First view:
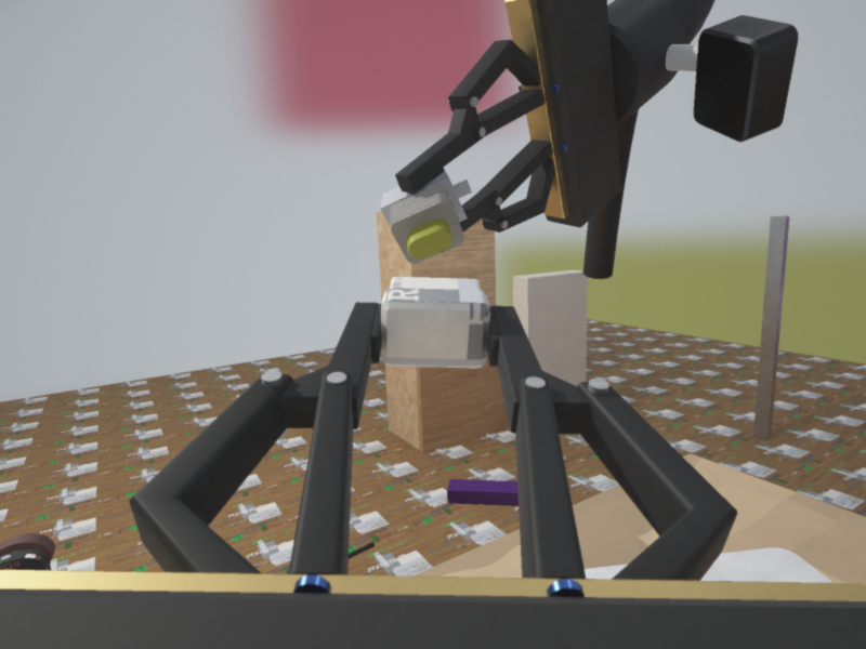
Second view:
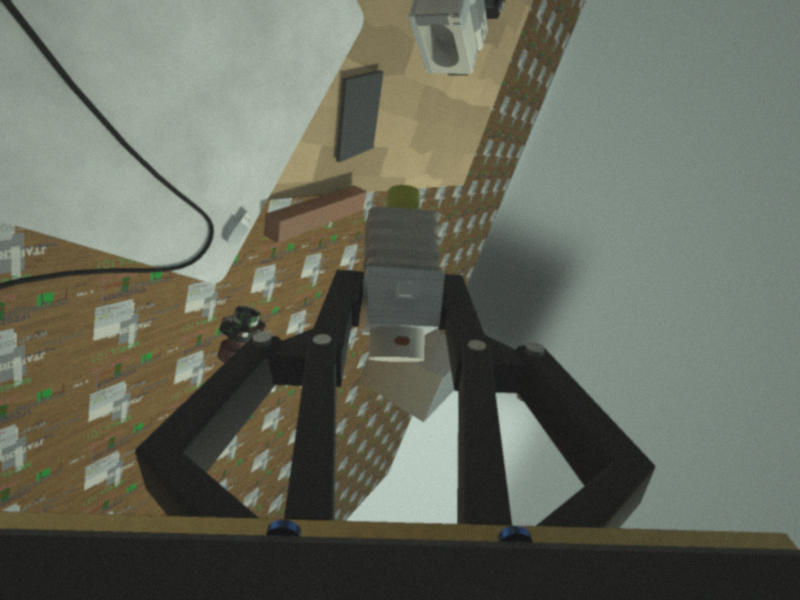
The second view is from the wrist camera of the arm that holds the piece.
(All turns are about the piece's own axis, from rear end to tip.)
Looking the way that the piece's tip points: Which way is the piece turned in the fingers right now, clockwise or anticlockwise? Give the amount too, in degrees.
clockwise, 6°

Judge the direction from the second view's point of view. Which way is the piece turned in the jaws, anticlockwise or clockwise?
clockwise

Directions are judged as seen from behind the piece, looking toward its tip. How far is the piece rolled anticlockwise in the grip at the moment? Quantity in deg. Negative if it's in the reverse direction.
-6

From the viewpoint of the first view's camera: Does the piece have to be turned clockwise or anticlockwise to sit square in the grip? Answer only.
clockwise
